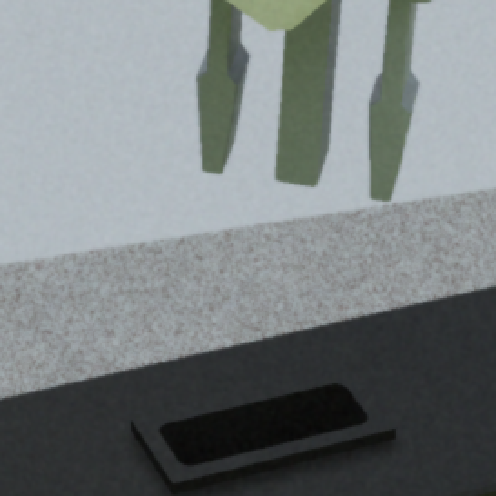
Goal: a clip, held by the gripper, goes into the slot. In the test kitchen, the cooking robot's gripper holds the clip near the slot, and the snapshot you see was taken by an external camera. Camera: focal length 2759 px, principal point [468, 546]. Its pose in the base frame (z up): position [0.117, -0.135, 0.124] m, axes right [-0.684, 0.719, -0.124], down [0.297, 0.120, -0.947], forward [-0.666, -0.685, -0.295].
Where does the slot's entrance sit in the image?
[264, 423]

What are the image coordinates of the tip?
[301, 168]

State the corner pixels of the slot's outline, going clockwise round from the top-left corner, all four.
[154, 425], [342, 381], [372, 421], [182, 468]

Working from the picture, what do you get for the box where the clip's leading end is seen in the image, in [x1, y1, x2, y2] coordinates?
[201, 135, 400, 202]

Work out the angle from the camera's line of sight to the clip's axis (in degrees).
56 degrees

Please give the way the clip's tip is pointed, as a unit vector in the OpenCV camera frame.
[-0.10, 0.75, 0.66]

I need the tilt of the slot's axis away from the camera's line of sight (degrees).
52 degrees

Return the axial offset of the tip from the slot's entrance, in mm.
32.8 mm

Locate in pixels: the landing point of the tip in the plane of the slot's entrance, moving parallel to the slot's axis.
[287, 418]

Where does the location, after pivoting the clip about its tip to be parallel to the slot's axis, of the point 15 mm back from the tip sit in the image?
[308, 41]

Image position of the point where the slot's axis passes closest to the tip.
[276, 172]

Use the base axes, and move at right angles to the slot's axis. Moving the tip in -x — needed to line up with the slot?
No

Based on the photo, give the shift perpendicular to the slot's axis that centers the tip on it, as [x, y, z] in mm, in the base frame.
[2.6, -1.0, 0.0]

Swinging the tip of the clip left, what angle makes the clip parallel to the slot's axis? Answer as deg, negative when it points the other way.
-1

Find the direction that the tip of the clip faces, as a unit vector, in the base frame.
[-0.14, -0.43, -0.89]

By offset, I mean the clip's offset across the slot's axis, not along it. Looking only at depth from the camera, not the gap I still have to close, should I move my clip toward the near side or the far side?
Toward the near side.

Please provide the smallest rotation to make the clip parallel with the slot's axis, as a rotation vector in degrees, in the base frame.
[1, 0, 0]

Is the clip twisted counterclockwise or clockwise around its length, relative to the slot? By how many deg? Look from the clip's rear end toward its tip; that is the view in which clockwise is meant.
Clockwise, 35 degrees

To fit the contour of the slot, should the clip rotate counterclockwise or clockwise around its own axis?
Counterclockwise
